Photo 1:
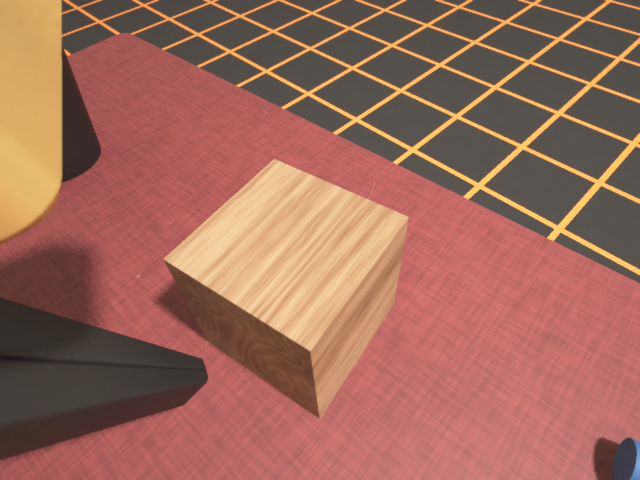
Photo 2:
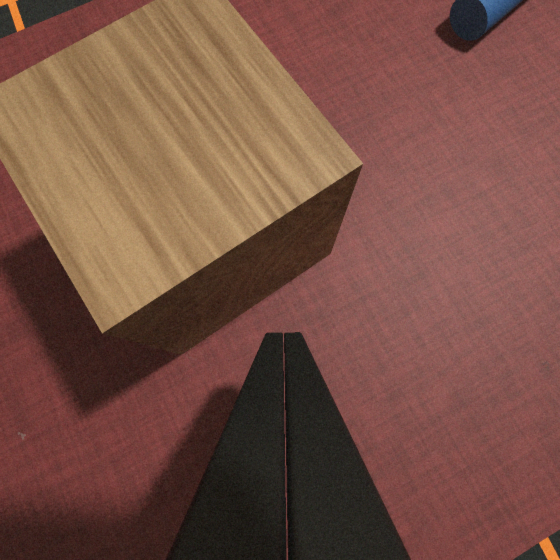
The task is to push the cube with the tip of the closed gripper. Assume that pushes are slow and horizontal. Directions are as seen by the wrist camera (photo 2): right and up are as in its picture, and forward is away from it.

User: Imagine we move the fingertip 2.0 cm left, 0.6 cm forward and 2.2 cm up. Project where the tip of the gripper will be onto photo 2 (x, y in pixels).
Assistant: [204, 261]

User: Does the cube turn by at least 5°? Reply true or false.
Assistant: true

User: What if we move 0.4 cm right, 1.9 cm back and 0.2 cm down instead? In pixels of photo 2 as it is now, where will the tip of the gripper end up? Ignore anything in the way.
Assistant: [305, 380]

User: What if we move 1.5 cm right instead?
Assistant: [347, 352]

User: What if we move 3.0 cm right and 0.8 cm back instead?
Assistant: [418, 359]

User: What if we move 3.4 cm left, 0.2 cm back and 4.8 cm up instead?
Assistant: [142, 154]

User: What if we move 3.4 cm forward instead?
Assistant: [282, 334]
